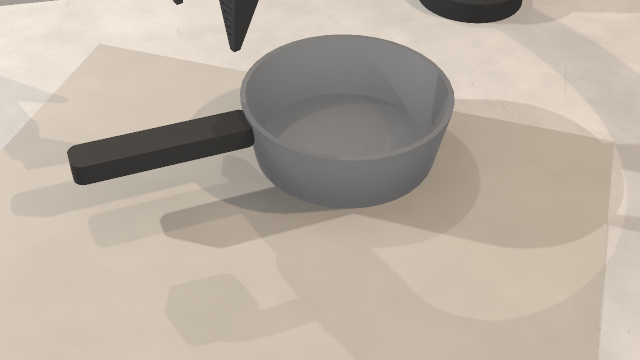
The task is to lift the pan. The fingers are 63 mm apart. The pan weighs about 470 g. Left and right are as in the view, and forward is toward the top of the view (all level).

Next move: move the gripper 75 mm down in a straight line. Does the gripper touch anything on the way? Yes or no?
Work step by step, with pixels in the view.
Path of the gripper's tip: (205, 25) to (213, 121)
Height above the table: 90 mm to 15 mm
After 45 mm, a finger hits the pan at (243, 109).
Answer: Yes
